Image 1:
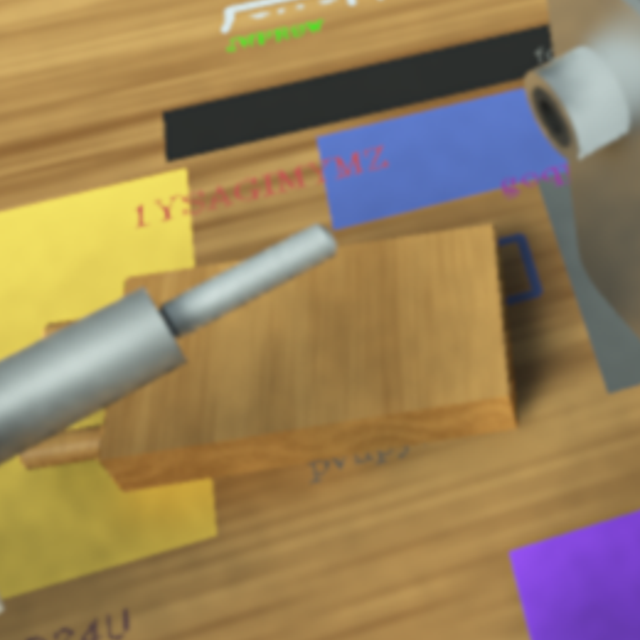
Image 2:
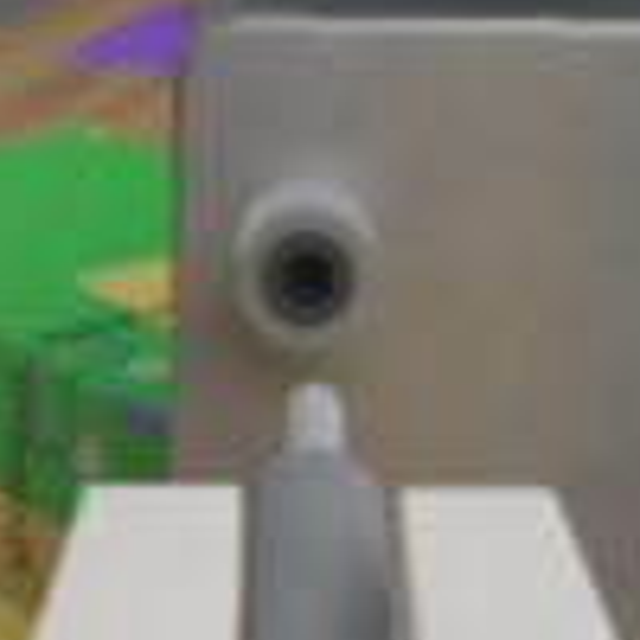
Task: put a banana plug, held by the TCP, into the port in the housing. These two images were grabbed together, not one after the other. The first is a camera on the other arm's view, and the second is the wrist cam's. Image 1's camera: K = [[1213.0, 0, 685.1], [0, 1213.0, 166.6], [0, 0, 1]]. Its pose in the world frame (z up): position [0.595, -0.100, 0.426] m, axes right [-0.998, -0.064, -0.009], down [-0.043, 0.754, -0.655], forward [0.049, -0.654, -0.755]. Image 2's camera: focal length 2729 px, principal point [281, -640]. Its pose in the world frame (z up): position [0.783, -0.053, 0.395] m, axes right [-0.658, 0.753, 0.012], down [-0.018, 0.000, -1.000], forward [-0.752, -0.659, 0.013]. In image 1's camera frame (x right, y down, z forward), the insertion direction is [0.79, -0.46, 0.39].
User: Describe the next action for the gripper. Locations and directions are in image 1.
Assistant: It's lined up and straight, so guide it straight in.
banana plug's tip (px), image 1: [330, 237]
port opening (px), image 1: [551, 117]
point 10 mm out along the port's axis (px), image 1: [475, 157]
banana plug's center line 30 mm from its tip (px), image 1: [44, 388]
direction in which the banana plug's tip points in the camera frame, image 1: [0.80, -0.46, 0.39]
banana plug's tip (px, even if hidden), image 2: [313, 410]
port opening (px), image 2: [307, 279]
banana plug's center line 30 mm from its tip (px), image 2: [316, 602]
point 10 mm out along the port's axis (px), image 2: [308, 322]
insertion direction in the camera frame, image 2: [0.00, 0.01, 1.00]
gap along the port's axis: 27.9 mm
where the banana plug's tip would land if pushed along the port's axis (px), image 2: [309, 280]
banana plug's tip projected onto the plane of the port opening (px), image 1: [552, 118]
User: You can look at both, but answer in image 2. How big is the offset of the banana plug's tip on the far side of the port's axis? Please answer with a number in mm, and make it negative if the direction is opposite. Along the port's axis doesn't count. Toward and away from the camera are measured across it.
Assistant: 0.1
